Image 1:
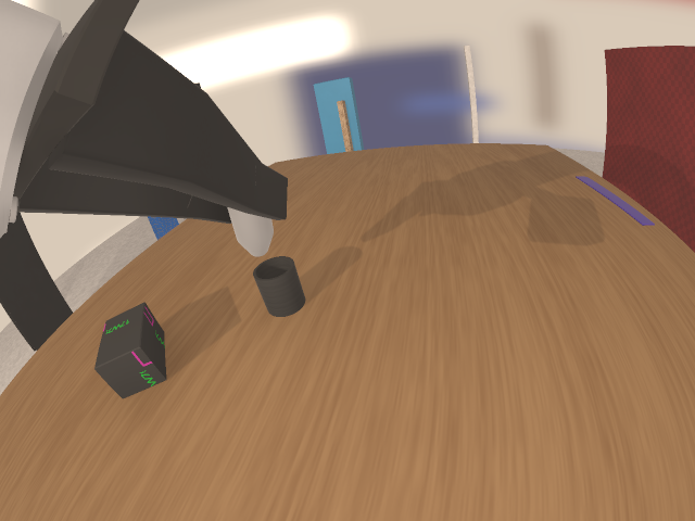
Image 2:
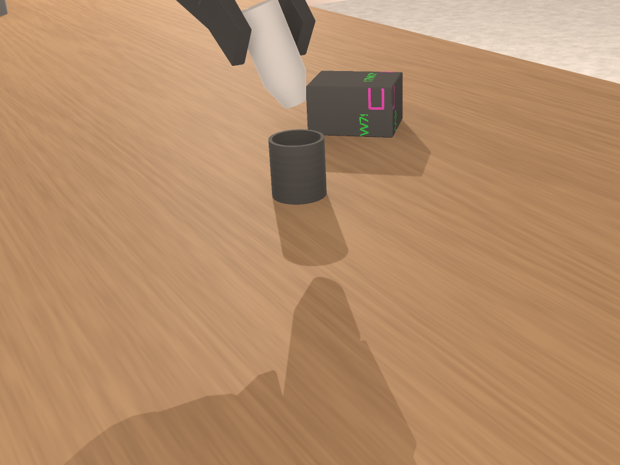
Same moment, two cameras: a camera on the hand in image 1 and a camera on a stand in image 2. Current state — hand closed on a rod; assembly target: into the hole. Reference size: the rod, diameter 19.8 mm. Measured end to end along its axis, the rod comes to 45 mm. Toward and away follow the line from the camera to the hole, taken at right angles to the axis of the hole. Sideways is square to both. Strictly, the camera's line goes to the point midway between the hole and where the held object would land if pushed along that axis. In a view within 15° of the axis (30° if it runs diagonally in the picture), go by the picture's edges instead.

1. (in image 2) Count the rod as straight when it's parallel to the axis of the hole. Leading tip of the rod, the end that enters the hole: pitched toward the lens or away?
Toward the lens
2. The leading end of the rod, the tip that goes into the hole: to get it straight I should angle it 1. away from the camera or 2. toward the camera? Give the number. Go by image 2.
1
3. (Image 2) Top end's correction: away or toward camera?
toward
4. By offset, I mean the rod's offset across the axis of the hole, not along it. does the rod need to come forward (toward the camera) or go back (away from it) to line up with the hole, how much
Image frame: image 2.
forward, 4 mm
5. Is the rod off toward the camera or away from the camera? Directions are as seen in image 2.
away from the camera
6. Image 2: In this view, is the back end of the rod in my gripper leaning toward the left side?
Yes
